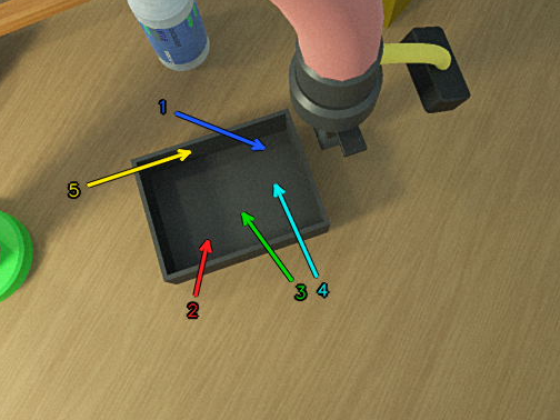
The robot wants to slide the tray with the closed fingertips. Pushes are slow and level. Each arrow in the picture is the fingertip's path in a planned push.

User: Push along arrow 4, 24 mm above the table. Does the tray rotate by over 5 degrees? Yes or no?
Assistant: Yes
